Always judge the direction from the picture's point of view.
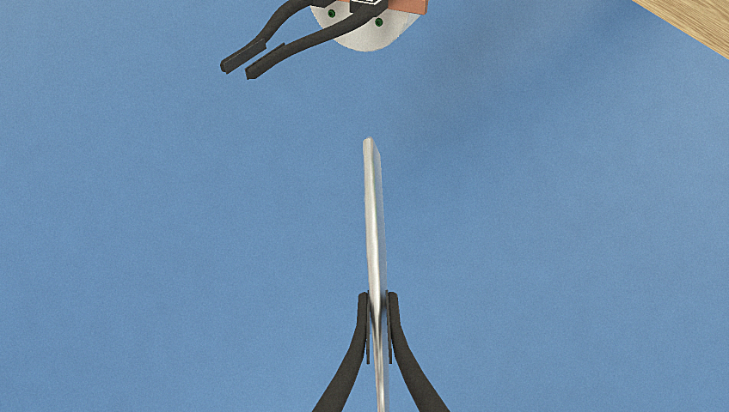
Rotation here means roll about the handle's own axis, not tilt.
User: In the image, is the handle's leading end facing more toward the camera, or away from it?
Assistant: away

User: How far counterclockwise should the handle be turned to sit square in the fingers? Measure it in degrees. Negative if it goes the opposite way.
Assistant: -18
